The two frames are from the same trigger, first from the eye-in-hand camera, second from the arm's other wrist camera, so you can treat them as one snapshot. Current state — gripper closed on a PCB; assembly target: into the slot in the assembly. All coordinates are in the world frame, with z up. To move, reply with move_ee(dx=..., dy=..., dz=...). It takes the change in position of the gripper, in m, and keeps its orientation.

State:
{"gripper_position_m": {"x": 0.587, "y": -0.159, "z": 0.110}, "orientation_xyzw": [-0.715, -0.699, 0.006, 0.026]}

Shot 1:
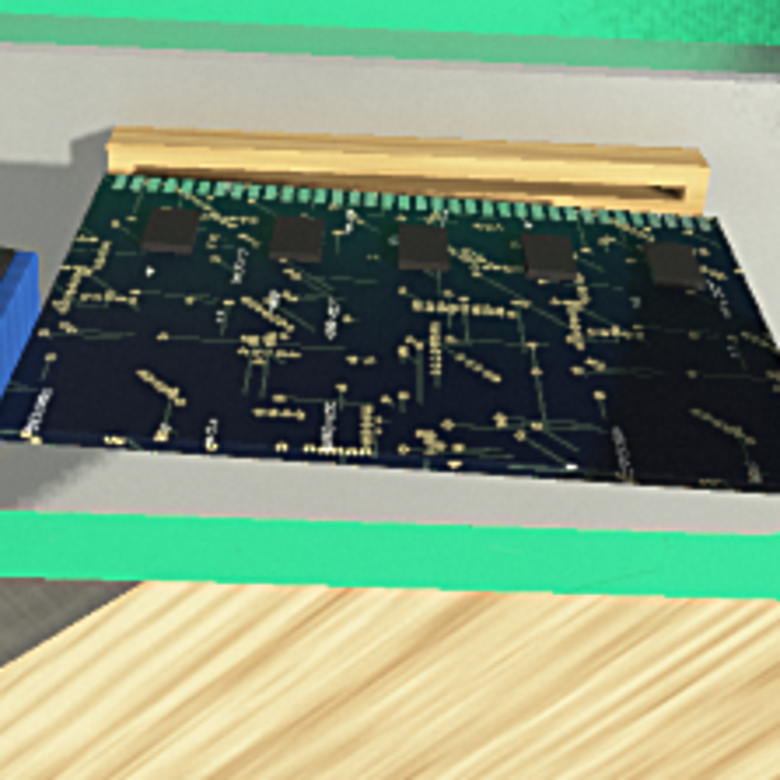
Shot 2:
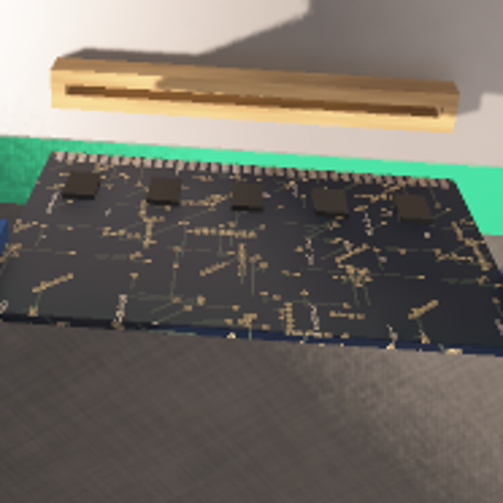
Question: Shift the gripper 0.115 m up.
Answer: move_ee(dx=0.000, dy=0.000, dz=0.115)
